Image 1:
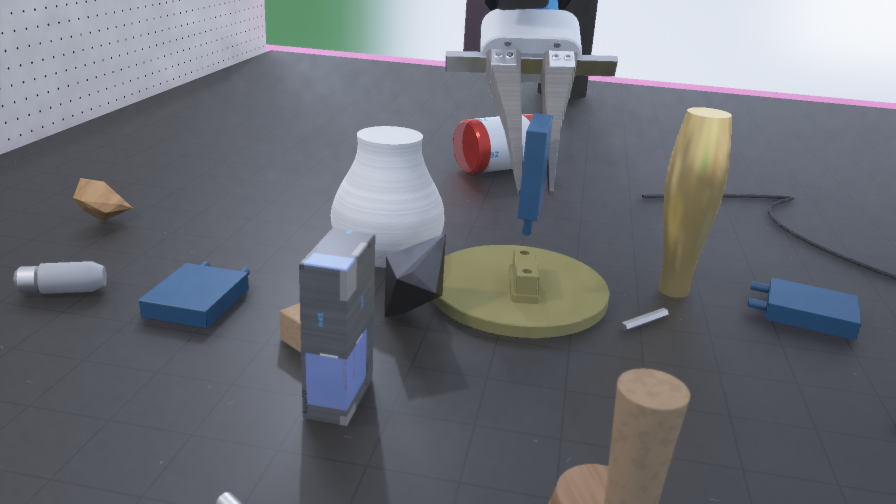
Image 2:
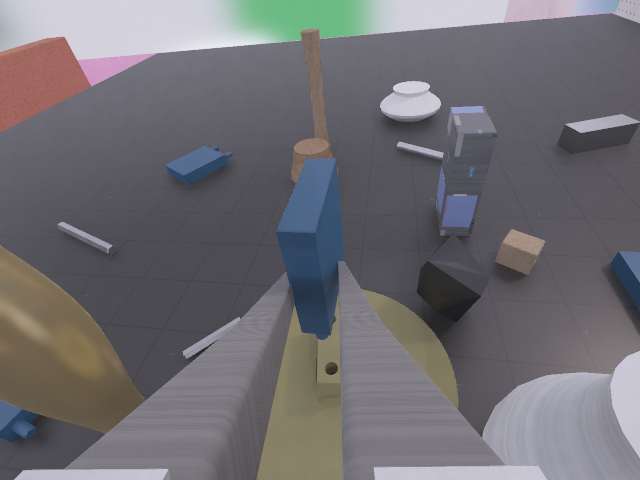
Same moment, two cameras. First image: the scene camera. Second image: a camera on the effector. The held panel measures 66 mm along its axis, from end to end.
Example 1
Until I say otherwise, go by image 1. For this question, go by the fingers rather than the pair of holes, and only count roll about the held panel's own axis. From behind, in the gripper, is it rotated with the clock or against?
with

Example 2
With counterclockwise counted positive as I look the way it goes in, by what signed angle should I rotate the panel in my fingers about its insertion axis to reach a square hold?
10°

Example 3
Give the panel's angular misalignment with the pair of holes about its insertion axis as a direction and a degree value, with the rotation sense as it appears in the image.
clockwise 10 deg

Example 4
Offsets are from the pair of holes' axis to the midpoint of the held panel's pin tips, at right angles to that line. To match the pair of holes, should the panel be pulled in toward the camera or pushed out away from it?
Pushed out

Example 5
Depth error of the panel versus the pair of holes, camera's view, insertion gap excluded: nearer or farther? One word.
nearer
